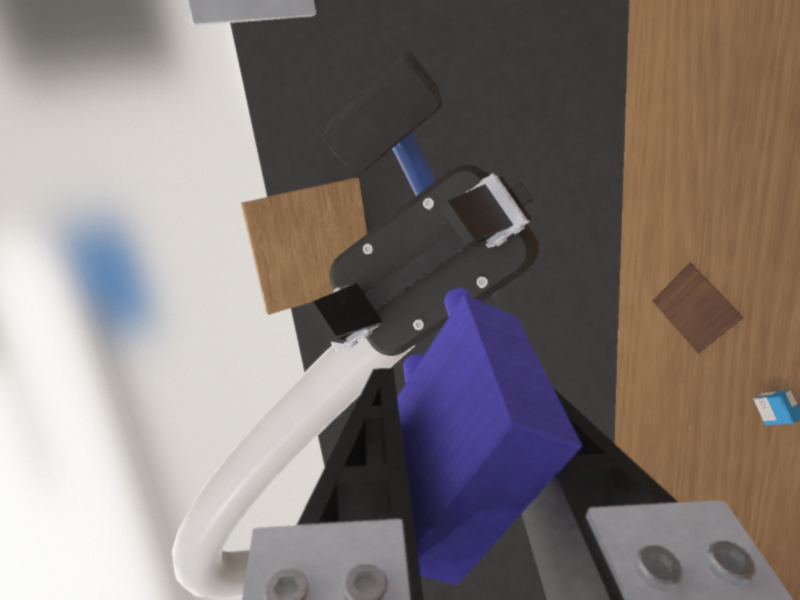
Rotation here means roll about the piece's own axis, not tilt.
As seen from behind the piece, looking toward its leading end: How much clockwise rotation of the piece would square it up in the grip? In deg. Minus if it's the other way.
-27
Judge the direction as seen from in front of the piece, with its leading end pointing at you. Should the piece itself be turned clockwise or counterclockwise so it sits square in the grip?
Clockwise
